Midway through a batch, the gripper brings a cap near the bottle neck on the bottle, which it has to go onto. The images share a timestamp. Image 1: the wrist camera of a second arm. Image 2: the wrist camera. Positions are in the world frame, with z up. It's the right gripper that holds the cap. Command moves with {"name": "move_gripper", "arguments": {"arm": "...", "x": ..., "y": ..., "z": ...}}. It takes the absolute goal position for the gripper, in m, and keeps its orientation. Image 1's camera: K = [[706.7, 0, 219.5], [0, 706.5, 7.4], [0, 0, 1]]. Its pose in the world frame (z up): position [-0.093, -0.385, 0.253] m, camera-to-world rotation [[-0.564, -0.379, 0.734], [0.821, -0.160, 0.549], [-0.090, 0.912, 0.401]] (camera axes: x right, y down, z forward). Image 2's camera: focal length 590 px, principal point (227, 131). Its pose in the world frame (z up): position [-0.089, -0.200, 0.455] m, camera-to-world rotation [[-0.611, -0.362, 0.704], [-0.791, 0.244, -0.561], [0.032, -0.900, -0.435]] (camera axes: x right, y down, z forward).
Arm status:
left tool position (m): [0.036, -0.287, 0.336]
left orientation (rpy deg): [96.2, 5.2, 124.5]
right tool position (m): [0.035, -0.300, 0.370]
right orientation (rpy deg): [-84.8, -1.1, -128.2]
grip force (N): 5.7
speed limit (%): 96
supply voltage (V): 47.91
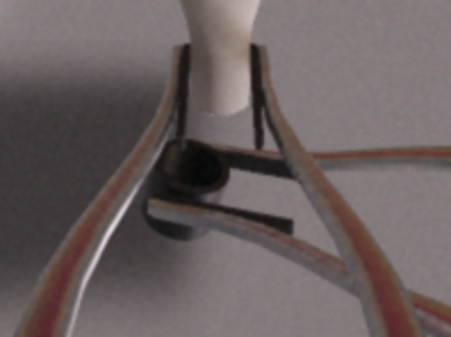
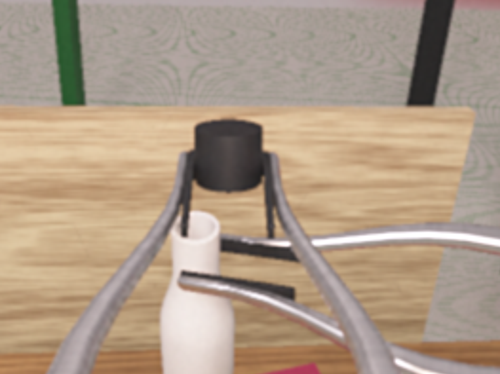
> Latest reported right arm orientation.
[-84.8, -1.1, -128.2]
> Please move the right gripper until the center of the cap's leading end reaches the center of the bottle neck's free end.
{"name": "move_gripper", "arguments": {"arm": "right", "x": 0.039, "y": -0.290, "z": 0.355}}
